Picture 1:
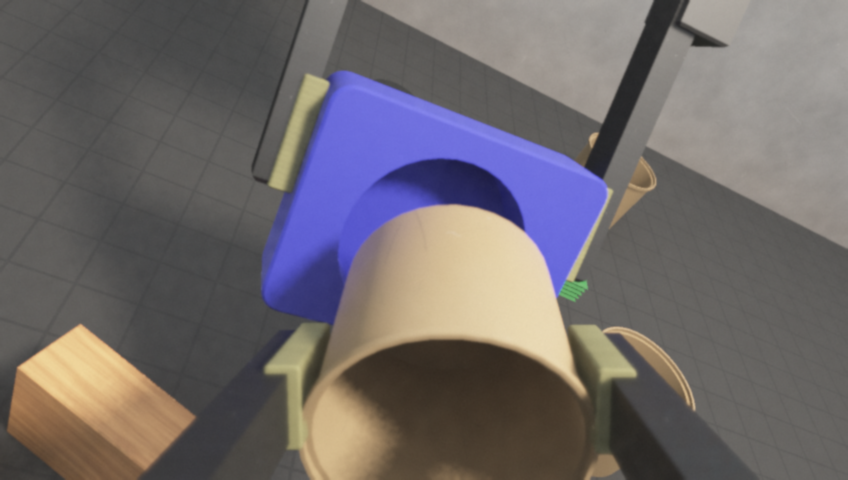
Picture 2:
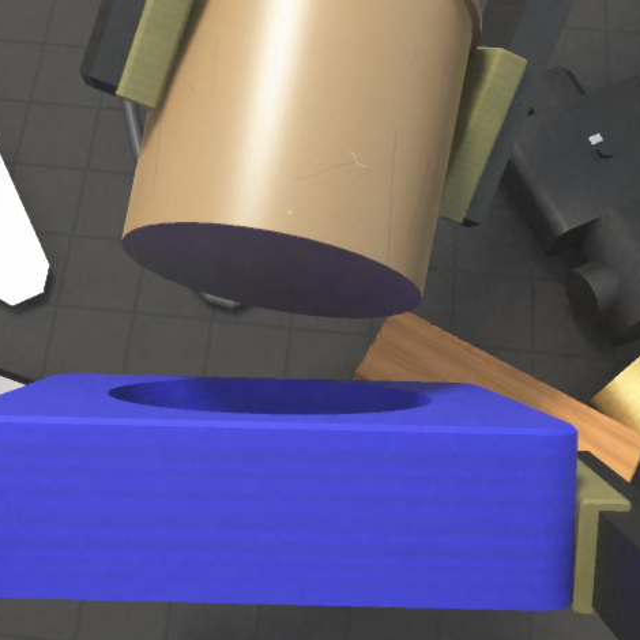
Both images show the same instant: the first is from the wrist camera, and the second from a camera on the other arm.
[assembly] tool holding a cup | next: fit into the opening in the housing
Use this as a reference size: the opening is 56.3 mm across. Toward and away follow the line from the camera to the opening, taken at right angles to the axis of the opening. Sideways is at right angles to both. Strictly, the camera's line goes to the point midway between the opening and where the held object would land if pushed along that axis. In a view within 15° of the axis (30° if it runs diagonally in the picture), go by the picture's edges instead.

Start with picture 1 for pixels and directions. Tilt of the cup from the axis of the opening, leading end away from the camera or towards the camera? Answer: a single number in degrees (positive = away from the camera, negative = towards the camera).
-1
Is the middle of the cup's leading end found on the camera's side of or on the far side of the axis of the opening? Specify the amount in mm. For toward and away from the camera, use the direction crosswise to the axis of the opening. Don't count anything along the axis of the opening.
2.6 mm to the far side
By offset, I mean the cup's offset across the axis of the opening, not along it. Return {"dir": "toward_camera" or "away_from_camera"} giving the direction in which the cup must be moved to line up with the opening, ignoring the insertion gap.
{"dir": "toward_camera"}
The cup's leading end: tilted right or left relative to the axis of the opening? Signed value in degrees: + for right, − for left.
16
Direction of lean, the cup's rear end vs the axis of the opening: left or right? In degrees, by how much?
16° left
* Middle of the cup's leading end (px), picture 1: [448, 293]
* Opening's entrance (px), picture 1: [434, 251]
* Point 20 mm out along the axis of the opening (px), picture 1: [451, 281]
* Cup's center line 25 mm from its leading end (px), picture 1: [447, 357]
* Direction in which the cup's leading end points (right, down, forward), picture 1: [0.03, -0.52, 0.85]
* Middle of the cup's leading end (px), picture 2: [270, 276]
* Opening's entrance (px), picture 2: [269, 393]
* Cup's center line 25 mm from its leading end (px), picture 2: [295, 147]
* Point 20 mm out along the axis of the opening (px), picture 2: [272, 279]
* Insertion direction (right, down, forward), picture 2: [-0.02, 1.00, 0.03]
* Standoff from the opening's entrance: 20.6 mm
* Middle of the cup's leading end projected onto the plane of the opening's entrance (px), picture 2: [267, 391]
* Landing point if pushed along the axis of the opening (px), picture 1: [431, 261]
